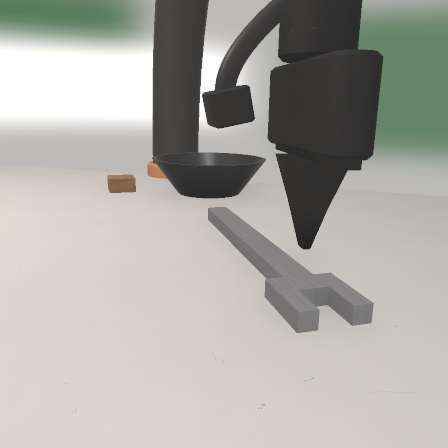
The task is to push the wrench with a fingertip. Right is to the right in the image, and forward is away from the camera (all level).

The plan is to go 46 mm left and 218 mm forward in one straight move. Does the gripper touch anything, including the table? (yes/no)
yes
